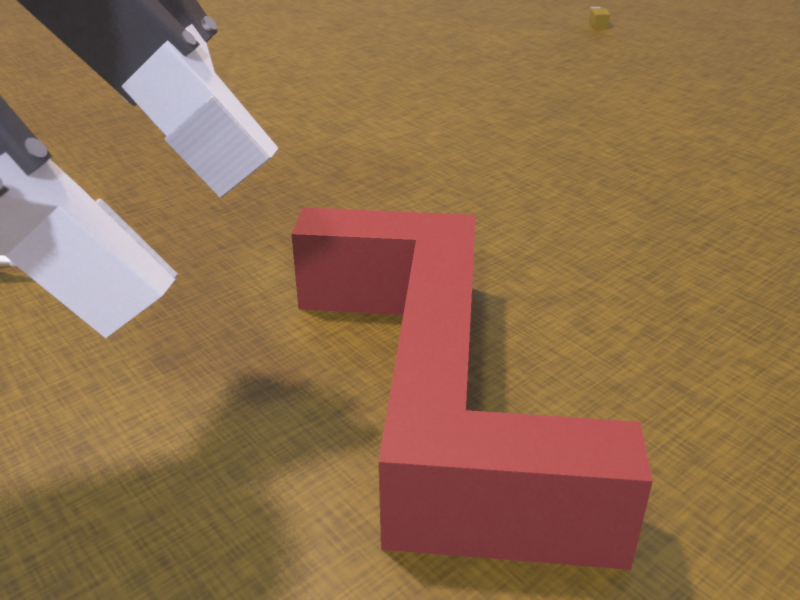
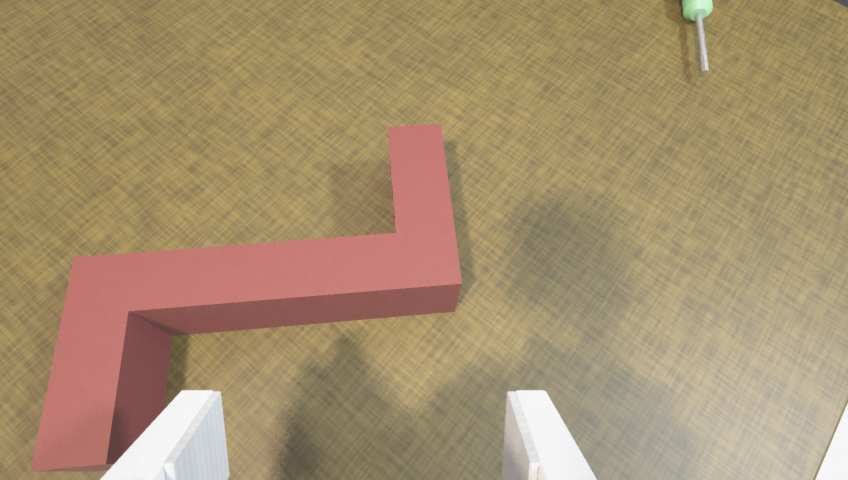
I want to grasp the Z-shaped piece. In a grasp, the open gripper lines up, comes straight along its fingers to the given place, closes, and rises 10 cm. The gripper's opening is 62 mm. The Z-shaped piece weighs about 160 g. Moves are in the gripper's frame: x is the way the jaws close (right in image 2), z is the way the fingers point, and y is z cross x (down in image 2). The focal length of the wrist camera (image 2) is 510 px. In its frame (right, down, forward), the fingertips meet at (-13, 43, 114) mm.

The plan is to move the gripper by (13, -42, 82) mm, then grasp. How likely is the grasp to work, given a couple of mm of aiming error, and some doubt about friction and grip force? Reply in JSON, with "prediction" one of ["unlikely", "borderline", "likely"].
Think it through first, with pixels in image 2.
Open fingertips: (333, 185) and (507, 187)
Their height above the table: 46 mm
Way in: clear.
Between the pads: nothing. They close 6 mm short of it.
Answer: {"prediction": "unlikely"}
